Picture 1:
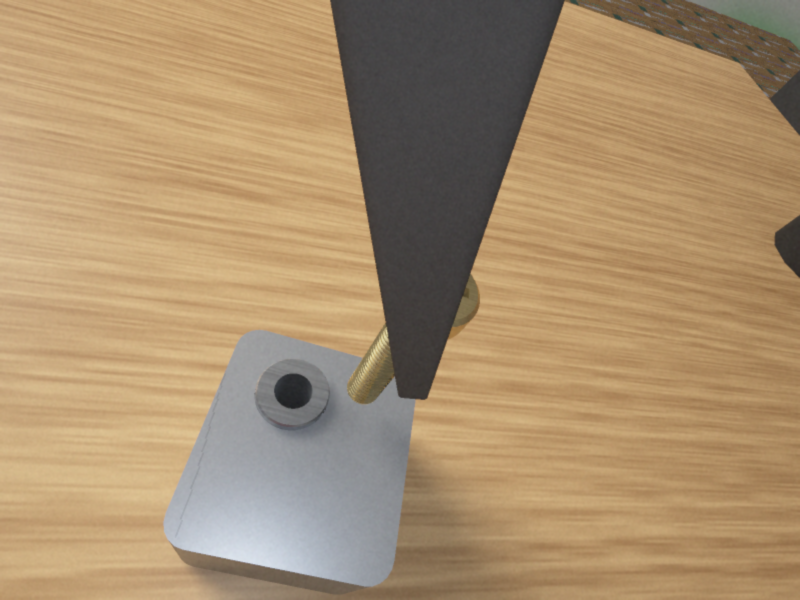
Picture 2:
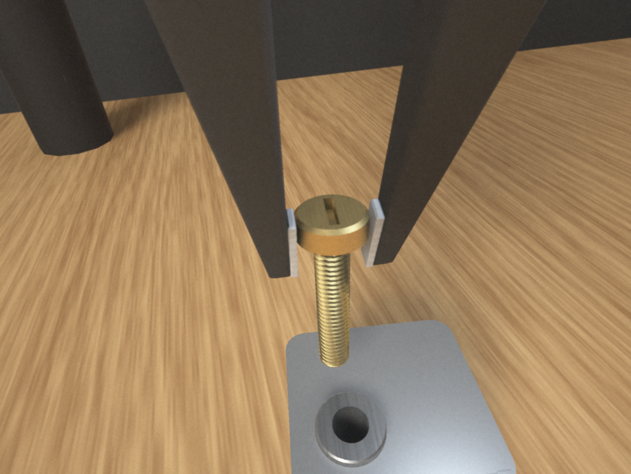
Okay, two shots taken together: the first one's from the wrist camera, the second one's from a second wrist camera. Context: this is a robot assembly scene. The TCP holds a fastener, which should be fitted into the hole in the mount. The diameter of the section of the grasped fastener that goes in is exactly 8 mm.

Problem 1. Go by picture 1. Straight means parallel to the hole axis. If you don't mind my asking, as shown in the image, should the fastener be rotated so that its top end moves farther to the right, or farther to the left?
Its top end should move 3° farther to the left.
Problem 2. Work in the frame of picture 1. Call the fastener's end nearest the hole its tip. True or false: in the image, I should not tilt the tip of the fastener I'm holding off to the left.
True
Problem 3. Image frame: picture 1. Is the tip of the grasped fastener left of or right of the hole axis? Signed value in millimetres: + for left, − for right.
-14.7
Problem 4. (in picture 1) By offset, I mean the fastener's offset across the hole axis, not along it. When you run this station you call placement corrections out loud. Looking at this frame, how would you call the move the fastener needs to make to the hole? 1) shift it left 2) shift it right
1
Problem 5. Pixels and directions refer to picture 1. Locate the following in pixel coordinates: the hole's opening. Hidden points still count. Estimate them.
(293, 390)
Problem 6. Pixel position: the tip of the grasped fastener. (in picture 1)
(362, 389)
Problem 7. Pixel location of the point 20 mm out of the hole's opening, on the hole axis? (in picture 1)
(304, 351)
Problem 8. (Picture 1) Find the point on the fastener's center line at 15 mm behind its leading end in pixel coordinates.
(382, 361)
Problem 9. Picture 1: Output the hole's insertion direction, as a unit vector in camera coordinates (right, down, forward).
[-0.29, 0.55, 0.78]
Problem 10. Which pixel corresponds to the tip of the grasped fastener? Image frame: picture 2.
(334, 355)
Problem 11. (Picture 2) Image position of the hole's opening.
(350, 424)
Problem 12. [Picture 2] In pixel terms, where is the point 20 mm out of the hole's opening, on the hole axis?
(352, 376)
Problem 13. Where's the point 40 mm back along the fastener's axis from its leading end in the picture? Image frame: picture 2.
(331, 228)
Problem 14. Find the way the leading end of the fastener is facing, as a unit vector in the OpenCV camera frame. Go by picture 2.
[0.04, 0.82, 0.57]
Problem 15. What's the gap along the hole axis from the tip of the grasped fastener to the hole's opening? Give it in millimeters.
6.6 mm
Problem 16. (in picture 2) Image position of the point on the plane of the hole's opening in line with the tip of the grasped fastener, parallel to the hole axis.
(334, 370)
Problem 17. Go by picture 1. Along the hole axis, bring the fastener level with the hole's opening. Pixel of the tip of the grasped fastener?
(356, 399)
